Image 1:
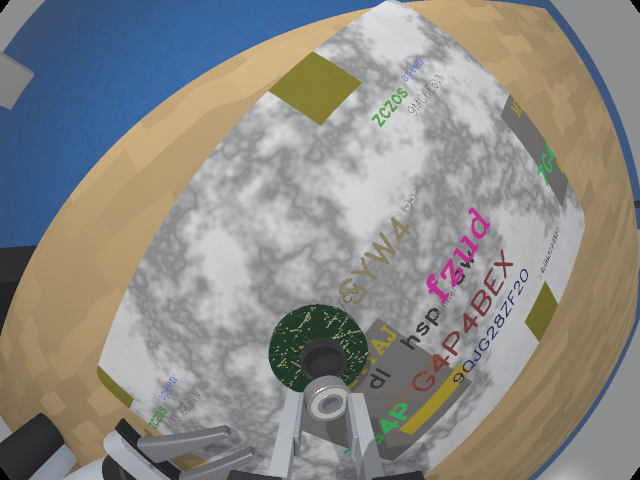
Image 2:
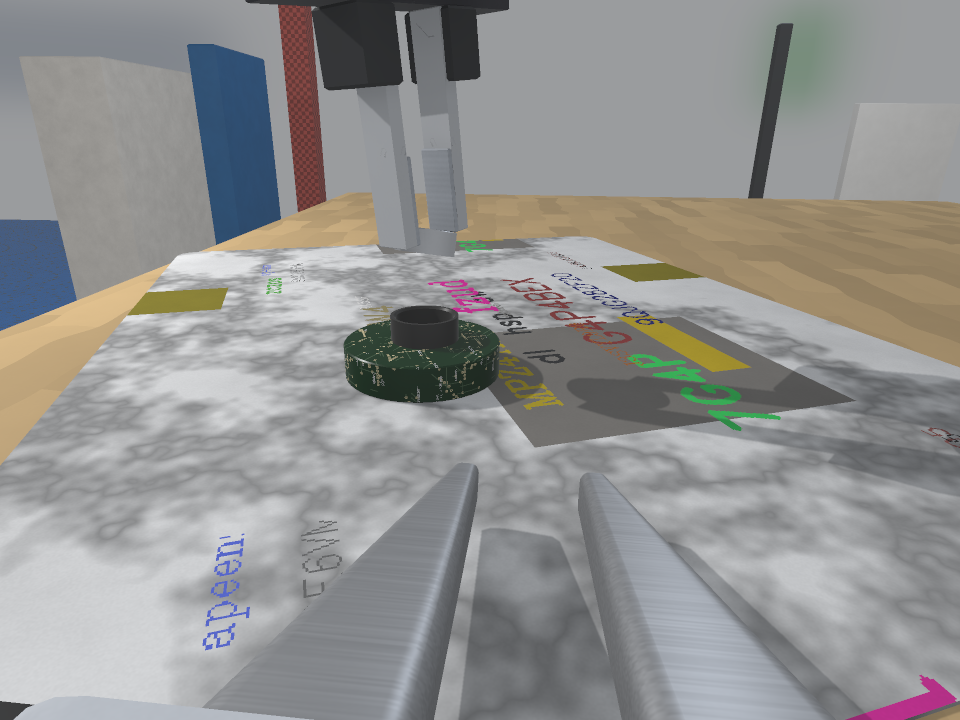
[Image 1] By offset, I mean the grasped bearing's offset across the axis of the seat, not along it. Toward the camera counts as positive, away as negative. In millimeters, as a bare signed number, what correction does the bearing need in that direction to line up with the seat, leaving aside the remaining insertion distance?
2.6
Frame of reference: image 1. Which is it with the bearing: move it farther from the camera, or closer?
Move it closer to the camera, 2.6 mm.
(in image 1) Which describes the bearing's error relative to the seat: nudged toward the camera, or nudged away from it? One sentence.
It's nudged away from the camera.
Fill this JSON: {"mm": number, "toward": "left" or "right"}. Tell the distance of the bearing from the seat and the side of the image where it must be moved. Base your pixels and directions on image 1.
{"mm": 3.0, "toward": "right"}
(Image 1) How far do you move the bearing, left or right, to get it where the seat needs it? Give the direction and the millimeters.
3.0 mm right
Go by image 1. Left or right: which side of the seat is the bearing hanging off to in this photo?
left
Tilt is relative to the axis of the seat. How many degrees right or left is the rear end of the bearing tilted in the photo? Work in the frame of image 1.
12° right.
